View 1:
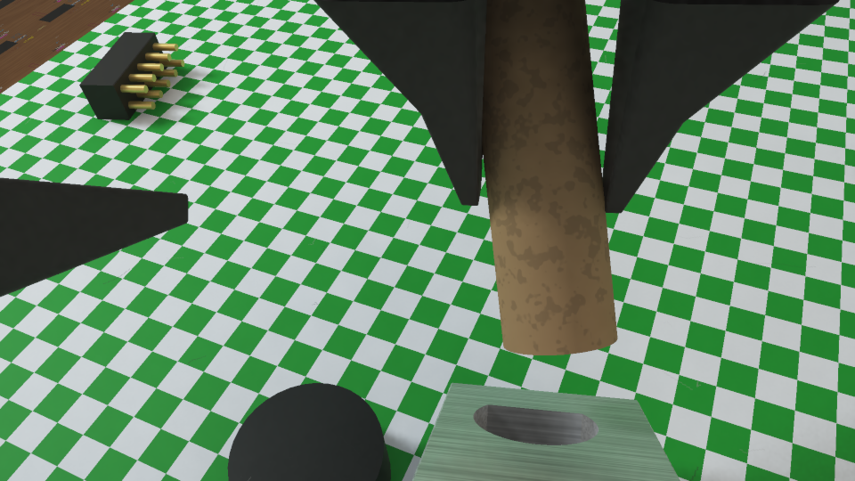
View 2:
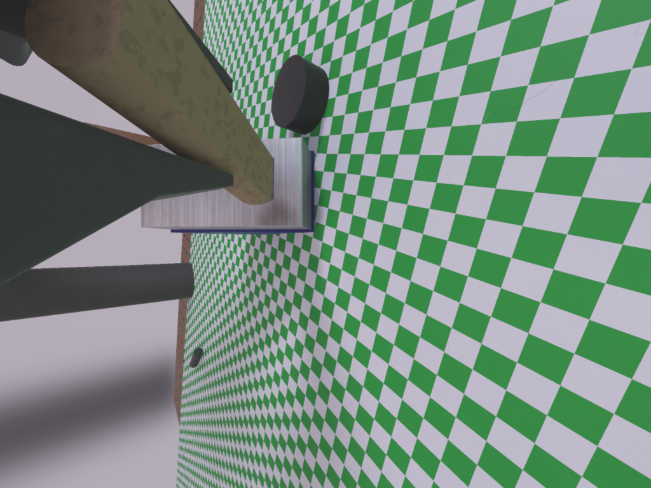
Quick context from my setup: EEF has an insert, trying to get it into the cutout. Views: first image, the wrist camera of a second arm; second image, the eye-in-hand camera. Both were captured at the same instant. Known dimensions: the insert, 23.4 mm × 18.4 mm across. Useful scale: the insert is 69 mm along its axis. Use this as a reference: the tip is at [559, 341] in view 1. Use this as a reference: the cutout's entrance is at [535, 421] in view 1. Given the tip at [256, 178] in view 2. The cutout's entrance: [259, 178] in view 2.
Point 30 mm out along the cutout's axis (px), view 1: [544, 275]
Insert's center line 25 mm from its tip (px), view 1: [547, 222]
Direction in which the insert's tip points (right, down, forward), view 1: [0.11, 0.99, 0.06]
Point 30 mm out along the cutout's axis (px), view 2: [228, 159]
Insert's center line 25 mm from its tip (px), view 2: [227, 148]
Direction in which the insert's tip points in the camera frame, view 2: [0.12, 0.15, 0.98]
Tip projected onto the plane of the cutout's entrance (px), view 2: [269, 186]
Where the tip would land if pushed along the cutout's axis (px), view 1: [554, 414]
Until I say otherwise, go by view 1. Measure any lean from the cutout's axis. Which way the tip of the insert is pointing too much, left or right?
It points too much to the right.
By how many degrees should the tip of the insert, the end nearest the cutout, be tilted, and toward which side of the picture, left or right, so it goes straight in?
9° to the left
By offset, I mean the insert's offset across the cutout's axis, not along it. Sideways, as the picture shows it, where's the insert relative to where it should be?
Too far right
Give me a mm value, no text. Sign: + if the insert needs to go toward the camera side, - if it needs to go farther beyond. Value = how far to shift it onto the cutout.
5.4
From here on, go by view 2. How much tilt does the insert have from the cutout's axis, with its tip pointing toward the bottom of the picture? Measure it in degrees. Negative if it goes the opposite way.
9
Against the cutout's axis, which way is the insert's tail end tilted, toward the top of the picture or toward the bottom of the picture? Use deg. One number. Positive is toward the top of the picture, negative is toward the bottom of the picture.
9
